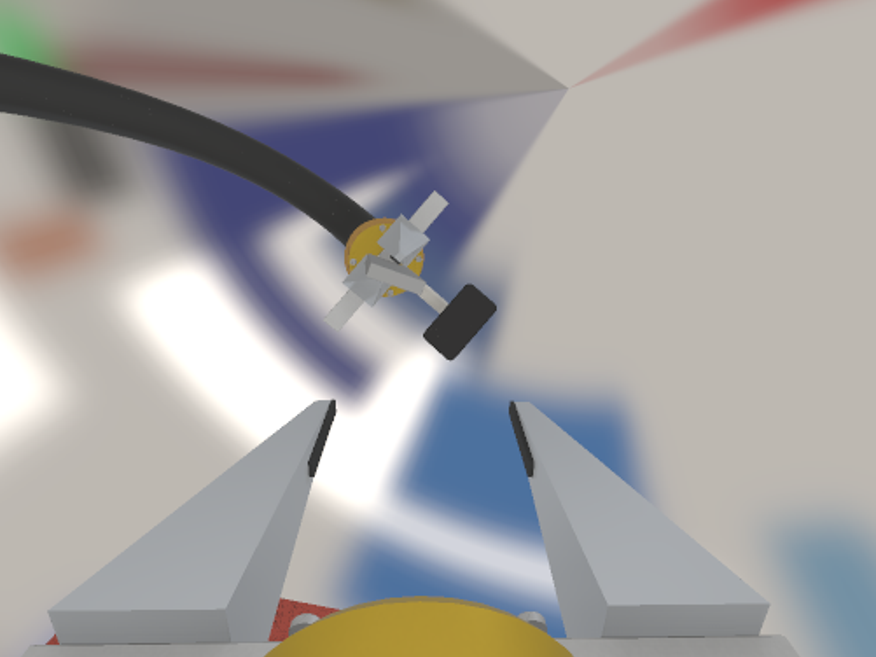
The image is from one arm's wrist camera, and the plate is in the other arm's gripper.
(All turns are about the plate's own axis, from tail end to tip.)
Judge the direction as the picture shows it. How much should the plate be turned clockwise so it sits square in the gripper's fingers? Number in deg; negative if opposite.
21
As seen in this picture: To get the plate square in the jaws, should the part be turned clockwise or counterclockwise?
Clockwise
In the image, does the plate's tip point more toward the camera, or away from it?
Toward
